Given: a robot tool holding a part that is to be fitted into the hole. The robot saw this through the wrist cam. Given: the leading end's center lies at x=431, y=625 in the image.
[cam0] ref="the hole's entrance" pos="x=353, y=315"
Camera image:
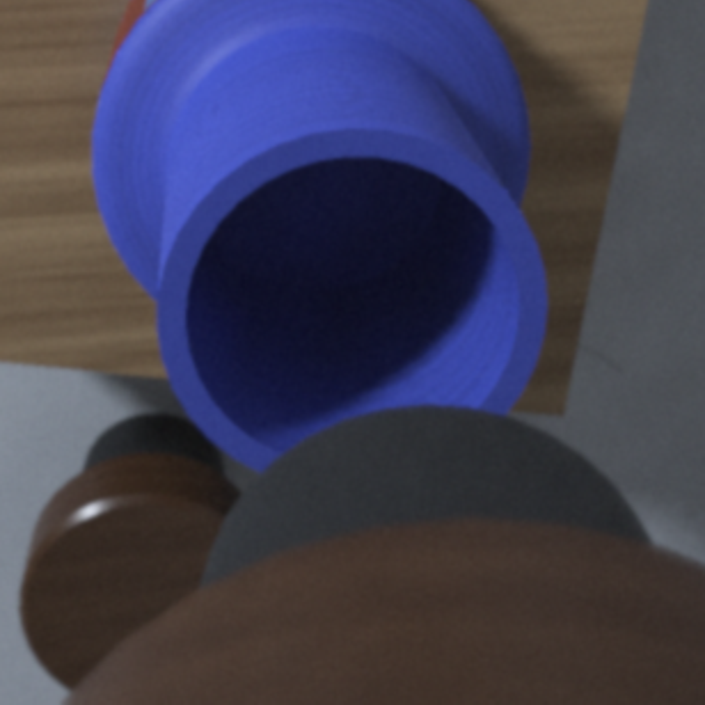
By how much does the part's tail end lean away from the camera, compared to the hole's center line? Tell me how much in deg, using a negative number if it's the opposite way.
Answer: -6
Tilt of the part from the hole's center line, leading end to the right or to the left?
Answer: Right
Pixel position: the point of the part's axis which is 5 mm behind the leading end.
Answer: x=439, y=688
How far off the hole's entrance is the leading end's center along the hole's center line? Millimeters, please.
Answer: 35.6 mm
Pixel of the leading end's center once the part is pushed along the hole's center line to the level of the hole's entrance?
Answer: x=353, y=316
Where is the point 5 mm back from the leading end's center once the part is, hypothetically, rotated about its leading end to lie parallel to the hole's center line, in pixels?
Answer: x=449, y=696
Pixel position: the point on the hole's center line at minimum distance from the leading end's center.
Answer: x=431, y=623
